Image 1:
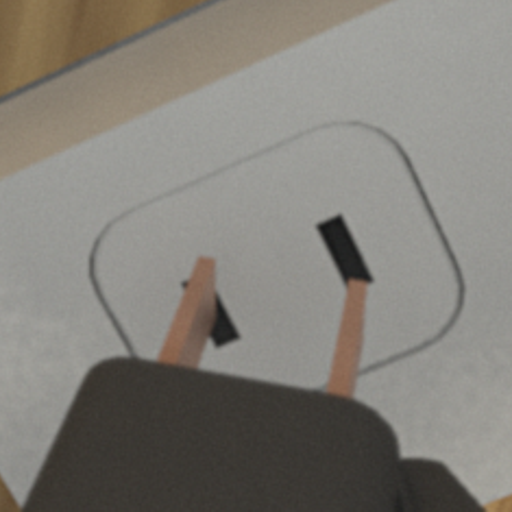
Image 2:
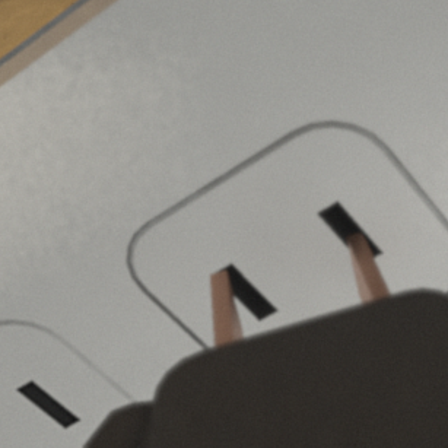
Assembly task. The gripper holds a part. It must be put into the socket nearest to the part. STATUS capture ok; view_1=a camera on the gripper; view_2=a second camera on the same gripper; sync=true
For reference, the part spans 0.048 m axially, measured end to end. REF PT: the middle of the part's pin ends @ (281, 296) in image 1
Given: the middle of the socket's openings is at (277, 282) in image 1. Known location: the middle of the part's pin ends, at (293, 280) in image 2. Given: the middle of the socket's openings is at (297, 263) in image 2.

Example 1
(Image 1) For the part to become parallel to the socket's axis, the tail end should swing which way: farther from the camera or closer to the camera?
closer

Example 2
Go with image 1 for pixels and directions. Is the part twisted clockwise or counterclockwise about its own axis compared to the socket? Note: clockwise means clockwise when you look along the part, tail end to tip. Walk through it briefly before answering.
Across its tip, its midline runs from (199, 283) to (365, 310)
Matched to the socket, that would run from (207, 313) to (359, 278)
So it's rolled about 26° clockwise
Answer: clockwise

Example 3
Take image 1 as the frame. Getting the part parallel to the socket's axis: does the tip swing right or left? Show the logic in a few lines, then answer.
Tip at (281, 296)
20 mm back along its center line: (231, 474)
If it were straight, that would be at (313, 451)
The difference has a component of 86.4 px left
At about 14.48 px/mm, that's 86.4 / 14.48 = 6.0 mm
Its tail end leans asin(6.0 / 20) = 17° that way, so its tip points right
Answer: left
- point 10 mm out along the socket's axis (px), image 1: (291, 348)
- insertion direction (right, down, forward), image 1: [0.00, -0.28, 0.96]
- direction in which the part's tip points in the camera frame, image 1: [0.28, -0.39, 0.88]
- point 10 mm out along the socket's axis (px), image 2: (283, 339)
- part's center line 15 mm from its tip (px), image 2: (319, 378)
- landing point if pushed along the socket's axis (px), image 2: (296, 263)
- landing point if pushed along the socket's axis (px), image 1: (278, 282)

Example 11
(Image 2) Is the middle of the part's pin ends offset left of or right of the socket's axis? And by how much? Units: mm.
0.0 mm
